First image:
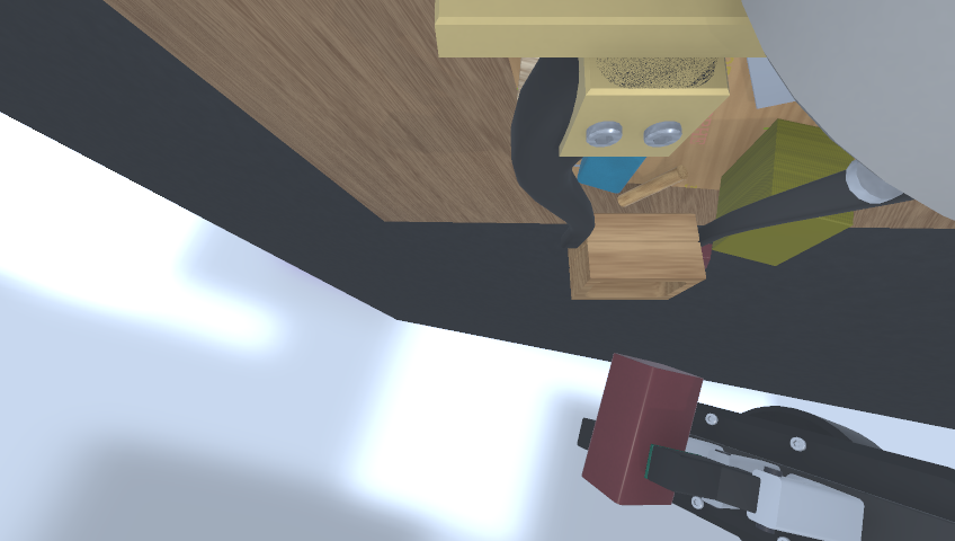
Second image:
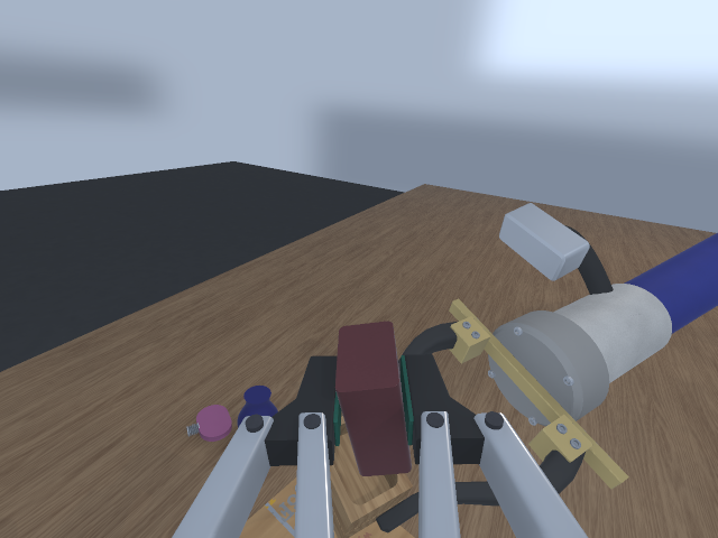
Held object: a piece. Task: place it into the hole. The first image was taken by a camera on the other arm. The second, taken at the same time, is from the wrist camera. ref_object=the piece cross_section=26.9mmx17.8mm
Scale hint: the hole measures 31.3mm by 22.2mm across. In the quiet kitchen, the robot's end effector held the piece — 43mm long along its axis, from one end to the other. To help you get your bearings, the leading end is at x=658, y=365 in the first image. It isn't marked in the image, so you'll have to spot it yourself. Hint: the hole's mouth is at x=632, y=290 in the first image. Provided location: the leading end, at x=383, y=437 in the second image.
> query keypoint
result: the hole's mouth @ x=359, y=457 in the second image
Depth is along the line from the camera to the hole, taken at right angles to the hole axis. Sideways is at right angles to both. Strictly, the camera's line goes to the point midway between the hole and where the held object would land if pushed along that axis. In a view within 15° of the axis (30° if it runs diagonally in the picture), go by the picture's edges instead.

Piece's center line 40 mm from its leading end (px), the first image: x=628, y=480
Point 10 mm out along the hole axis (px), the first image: x=636, y=317
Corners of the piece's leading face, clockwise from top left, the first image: x=611, y=351, x=661, y=363, x=706, y=379, x=654, y=367
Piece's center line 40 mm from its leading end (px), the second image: x=367, y=360
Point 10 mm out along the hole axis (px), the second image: x=364, y=446
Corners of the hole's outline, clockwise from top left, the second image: x=318, y=434, x=363, y=415, x=401, y=482, x=354, y=509
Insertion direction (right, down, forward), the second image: [-0.21, 0.76, 0.62]
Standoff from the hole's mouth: 27 mm
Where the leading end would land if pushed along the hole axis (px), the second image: x=366, y=469
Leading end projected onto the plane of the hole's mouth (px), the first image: x=648, y=289
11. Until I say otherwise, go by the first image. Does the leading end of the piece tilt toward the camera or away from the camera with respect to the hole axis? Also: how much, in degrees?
Toward, 8°
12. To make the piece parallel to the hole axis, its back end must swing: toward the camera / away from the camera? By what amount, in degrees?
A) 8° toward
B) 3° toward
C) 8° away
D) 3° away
A
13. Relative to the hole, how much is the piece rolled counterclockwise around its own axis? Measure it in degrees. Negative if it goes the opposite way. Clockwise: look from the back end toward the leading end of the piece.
-30
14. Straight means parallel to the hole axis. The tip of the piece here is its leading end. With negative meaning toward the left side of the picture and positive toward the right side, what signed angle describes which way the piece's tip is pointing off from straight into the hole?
+20°
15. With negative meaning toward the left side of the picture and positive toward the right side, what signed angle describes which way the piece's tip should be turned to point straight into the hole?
-20°
